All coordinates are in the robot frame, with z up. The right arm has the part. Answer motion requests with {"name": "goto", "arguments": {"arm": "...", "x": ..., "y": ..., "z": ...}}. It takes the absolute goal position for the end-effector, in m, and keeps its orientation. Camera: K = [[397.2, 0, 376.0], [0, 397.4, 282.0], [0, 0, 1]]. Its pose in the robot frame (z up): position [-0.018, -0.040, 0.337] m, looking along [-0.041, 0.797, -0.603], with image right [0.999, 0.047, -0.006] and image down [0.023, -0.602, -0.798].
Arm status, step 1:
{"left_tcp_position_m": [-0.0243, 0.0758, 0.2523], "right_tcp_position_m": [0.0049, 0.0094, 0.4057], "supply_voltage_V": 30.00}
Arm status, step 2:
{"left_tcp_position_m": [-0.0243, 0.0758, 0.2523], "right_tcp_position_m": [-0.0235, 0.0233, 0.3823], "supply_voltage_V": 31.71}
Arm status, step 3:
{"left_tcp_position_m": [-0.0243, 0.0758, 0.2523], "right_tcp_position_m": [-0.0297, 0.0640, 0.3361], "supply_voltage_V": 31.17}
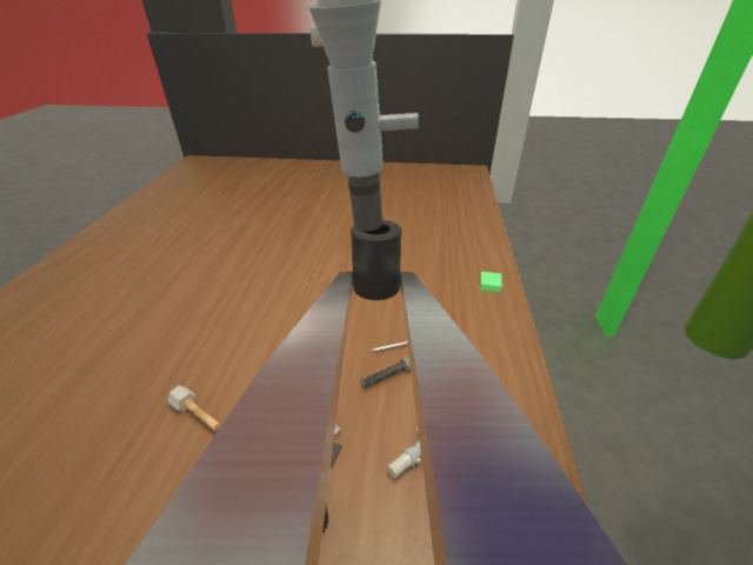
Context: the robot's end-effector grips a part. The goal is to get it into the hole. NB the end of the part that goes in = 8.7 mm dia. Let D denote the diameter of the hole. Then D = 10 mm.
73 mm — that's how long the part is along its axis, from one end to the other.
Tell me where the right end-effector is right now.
[-0.0297, 0.0640, 0.3361]

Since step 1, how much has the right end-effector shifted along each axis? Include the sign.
[-0.0346, 0.0546, -0.0696]

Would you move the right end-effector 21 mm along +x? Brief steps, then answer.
Now at [-0.0297, 0.0640, 0.3361]
Move by [0.0210, 0.0000, 0.0000]
x: -0.0297 + 0.0210 = -0.0087
y: 0.0640 + 0.0000 = 0.0640
z: 0.3361 + 0.0000 = 0.3361
Final answer: {"name": "goto", "arguments": {"arm": "right", "x": -0.0087, "y": 0.0640, "z": 0.3361}}

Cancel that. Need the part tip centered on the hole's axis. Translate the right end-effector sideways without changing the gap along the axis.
{"name": "goto", "arguments": {"arm": "right", "x": -0.0282, "y": 0.0800, "z": 0.3345}}

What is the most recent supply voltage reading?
31.17 V
